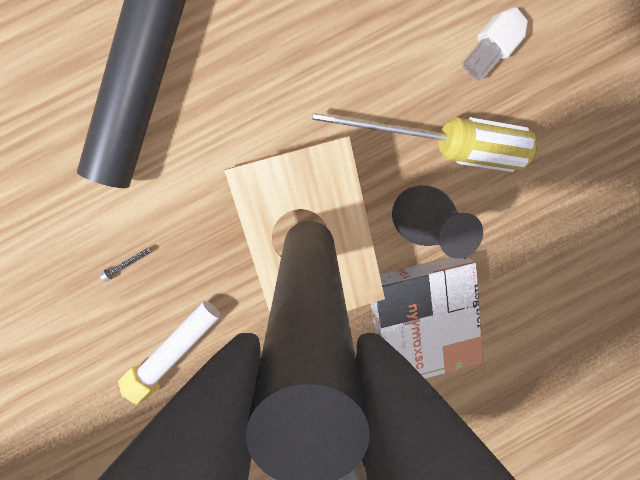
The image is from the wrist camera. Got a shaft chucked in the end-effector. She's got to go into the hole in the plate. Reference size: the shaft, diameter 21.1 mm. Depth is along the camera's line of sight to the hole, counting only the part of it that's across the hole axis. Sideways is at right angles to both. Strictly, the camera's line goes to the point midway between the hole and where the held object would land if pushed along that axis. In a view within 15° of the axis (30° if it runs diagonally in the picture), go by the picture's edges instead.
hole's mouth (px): [300, 236]
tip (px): [309, 245]
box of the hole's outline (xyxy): [271, 209, 327, 263]
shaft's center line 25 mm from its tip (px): [309, 265]
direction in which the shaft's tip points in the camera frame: [-0.02, -0.28, 0.96]
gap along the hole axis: 0.0088 m
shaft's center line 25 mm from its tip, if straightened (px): [319, 264]
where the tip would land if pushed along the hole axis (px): [306, 239]
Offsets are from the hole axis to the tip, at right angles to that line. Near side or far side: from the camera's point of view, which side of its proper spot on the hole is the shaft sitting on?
Far side
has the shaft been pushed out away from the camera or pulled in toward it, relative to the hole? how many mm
pushed out away from the camera, 2.3 mm
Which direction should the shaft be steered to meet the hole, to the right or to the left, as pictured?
It should be steered to the left.
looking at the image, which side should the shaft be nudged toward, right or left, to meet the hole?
left
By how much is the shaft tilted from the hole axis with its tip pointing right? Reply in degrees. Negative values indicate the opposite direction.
8
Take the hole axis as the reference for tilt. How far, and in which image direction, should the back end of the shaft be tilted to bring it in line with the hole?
8° to the right
